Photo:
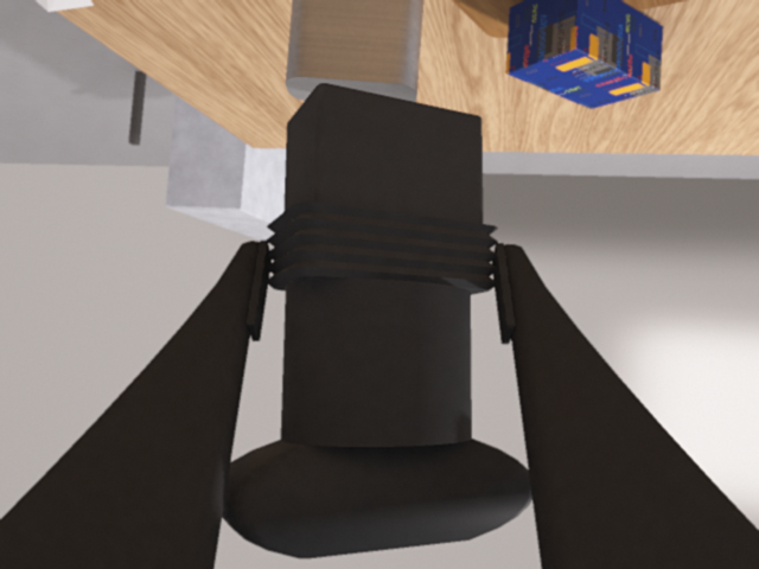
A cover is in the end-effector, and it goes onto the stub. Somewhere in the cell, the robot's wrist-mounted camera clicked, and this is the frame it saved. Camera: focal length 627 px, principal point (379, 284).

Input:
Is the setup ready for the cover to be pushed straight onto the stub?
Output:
No. Tilt the cover's back end 3° left and 5° away from the camera, pivoting on its leading end. Turn it 25° counterclockwise, as seen from its back end. Move the cover 6 mm left and 3 mm away from the camera. Then slide it straight on.
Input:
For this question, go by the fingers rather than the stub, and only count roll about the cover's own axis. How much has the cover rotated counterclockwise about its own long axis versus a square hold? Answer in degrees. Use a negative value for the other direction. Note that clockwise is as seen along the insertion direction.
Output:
-25
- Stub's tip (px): (351, 93)
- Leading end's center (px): (383, 120)
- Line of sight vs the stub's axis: 70°
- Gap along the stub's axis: 5 mm
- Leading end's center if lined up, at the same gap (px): (349, 123)
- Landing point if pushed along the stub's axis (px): (385, 88)
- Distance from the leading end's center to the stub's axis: 7 mm
